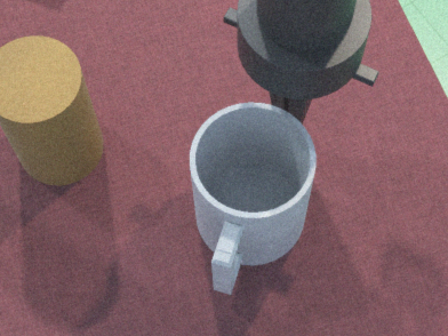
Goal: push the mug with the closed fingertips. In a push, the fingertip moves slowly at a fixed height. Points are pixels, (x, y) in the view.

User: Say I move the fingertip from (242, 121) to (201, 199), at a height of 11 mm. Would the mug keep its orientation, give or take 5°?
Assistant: No
